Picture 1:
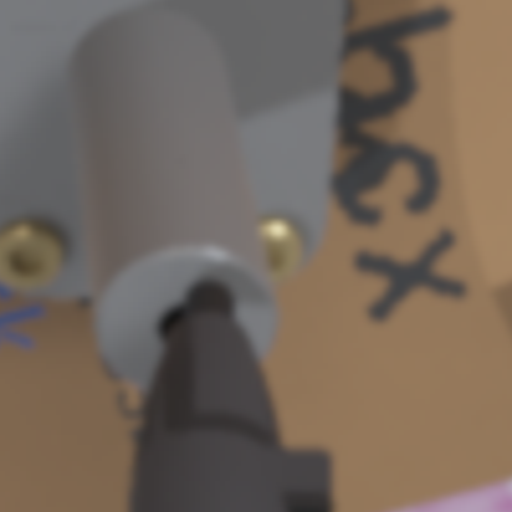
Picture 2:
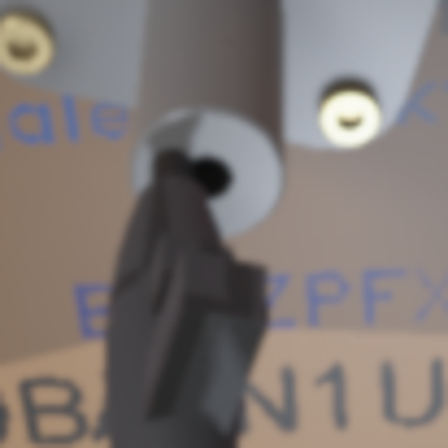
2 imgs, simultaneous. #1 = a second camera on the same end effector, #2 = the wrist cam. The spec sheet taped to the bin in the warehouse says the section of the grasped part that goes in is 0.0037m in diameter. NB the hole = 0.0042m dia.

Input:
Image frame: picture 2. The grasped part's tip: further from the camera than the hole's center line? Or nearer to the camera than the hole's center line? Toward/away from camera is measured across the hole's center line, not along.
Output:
nearer

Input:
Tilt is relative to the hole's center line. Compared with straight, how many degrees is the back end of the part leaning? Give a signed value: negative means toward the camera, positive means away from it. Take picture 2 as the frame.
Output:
+6°

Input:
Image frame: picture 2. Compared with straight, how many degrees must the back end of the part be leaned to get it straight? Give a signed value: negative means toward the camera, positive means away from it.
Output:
-6°

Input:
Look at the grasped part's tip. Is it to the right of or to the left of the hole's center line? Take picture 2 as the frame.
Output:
left

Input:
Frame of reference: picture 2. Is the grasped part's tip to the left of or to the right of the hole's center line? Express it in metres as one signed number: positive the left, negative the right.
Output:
0.0031

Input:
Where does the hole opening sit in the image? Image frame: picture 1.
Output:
[188, 327]

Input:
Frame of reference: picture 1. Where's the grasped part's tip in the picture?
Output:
[208, 298]

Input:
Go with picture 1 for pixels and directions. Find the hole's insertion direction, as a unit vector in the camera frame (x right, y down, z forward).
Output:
[-0.17, -0.70, 0.69]

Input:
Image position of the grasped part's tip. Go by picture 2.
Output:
[172, 164]

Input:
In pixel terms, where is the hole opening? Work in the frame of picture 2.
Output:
[207, 177]

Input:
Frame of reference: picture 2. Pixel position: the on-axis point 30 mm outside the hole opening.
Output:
[197, 398]

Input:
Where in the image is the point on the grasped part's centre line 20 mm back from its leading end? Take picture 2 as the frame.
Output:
[173, 327]

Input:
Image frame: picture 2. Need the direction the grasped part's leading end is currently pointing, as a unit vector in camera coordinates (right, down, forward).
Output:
[-0.06, -0.75, 0.66]

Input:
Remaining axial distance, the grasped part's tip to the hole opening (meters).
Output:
0.0011 m

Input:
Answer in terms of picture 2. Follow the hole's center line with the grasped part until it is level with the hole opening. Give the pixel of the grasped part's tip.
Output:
[172, 157]

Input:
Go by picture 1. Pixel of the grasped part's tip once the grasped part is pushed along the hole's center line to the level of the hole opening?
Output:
[207, 289]

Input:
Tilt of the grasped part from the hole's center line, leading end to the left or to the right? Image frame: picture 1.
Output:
right

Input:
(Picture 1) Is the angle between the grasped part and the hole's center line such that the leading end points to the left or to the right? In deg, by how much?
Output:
6 degrees right
